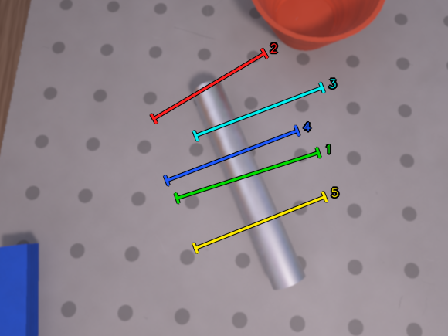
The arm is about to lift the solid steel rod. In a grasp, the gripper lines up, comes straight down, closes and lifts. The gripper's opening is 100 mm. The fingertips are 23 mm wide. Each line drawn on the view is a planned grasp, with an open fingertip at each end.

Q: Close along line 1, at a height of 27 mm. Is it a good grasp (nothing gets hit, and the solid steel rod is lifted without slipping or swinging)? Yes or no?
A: No
